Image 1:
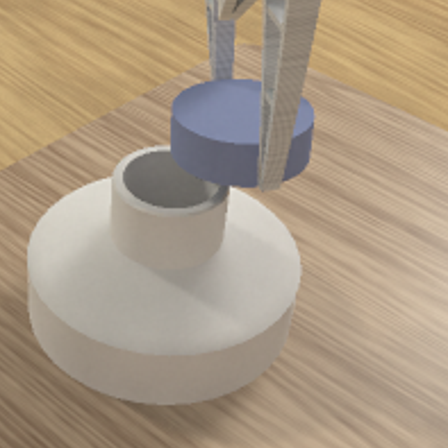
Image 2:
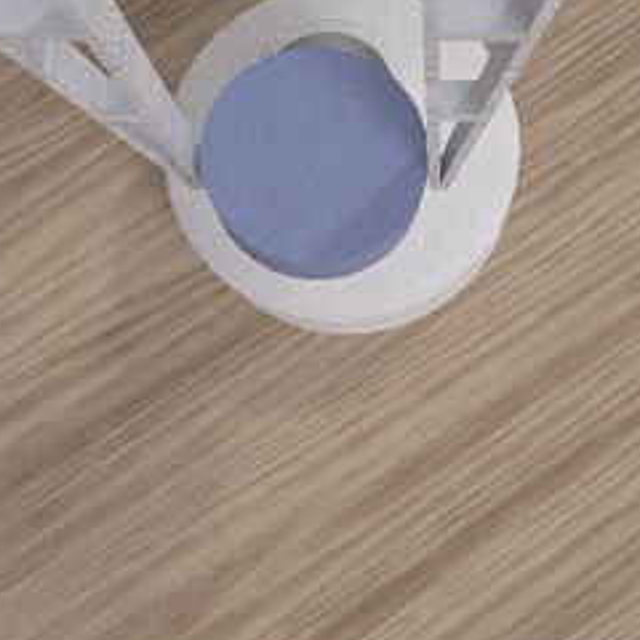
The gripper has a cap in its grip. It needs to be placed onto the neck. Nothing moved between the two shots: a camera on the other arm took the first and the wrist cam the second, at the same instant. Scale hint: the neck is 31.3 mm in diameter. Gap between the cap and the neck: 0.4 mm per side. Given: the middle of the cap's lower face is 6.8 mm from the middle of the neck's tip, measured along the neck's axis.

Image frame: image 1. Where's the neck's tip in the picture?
[171, 178]

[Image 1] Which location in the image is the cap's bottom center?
[240, 151]

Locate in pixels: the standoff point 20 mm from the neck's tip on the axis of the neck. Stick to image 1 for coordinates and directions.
[176, 114]

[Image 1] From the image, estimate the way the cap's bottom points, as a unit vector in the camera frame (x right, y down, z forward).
[0.02, 0.88, 0.47]

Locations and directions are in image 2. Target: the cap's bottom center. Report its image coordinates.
[318, 177]

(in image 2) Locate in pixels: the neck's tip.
[326, 95]

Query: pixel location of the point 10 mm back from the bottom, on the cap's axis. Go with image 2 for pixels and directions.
[316, 158]

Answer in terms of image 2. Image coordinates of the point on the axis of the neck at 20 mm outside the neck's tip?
[311, 45]

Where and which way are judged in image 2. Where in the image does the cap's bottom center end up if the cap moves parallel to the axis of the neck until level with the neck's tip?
[322, 189]

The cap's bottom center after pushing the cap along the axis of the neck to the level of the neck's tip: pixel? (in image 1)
[237, 171]

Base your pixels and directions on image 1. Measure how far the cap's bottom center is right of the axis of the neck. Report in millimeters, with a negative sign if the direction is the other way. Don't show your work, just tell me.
17

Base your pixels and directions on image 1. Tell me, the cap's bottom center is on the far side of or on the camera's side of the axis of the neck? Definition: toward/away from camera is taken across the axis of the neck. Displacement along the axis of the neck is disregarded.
Far side

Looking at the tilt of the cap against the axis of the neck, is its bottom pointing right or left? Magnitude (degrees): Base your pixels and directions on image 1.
Right, 2.7°

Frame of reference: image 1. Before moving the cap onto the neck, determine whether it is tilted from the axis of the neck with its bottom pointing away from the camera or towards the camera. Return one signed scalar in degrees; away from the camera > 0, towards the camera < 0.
-5.3

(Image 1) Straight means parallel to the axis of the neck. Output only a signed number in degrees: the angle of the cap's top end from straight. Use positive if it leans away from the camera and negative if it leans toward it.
5.3

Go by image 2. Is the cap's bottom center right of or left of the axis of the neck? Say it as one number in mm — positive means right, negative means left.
-6
